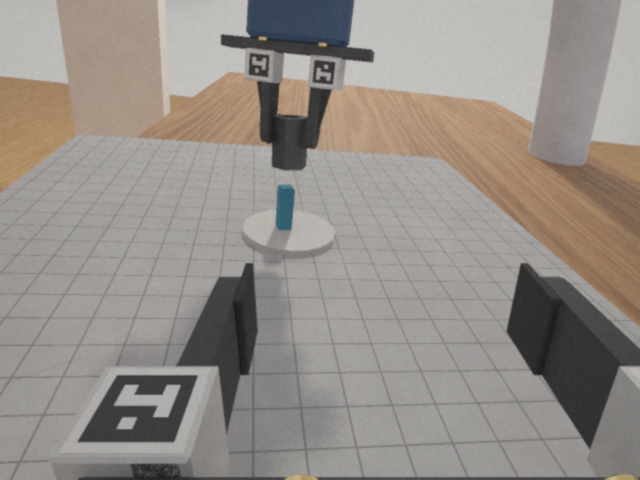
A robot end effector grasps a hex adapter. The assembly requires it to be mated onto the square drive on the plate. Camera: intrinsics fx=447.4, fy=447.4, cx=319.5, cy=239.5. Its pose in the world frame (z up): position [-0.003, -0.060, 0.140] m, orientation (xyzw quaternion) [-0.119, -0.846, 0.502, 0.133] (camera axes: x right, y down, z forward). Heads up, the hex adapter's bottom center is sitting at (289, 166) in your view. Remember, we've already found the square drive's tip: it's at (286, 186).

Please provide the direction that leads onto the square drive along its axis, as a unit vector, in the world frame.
[0.00, 0.00, -1.00]

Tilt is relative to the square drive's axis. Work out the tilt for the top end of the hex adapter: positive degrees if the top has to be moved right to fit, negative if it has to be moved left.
+2°

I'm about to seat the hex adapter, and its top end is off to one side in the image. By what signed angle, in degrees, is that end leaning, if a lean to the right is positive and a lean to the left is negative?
-2°

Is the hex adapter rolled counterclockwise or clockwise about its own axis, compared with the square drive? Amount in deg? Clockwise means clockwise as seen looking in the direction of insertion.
Clockwise, 32°

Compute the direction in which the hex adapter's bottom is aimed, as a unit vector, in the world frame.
[-0.01, 0.10, -1.00]

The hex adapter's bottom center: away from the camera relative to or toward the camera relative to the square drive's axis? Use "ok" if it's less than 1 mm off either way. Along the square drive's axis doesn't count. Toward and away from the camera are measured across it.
Toward

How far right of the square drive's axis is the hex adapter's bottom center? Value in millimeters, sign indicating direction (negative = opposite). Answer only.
1
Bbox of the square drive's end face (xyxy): [279, 184, 294, 189]
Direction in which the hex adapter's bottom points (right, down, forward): [-0.06, 0.92, 0.38]
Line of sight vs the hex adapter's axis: 77°
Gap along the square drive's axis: 14 mm
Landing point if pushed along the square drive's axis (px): (287, 188)
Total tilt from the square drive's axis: 6°
